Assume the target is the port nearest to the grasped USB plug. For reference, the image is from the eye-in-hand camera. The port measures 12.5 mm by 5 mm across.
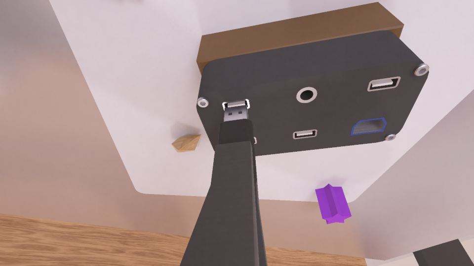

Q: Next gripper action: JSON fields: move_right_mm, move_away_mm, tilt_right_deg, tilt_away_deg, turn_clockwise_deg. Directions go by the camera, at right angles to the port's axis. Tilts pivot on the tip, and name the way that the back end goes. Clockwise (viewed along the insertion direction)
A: {"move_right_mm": 0.0, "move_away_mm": -0.2, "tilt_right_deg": 0, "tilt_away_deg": 0, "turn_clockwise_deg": 0}
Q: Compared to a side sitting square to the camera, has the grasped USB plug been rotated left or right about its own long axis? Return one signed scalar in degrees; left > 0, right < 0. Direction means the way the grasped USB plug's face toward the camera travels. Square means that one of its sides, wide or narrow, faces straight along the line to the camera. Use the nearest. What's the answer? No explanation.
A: 11
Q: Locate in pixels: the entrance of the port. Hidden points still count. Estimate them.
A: [236, 105]
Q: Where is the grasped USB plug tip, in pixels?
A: [236, 109]
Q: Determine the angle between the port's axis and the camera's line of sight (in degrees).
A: 41°
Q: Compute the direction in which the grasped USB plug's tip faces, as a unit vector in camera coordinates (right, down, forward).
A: [0.00, -0.74, 0.68]
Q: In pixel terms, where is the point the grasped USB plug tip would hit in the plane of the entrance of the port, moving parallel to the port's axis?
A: [236, 105]
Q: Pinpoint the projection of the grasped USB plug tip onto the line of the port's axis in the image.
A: [236, 108]
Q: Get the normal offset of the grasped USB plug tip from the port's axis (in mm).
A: 0.2 mm
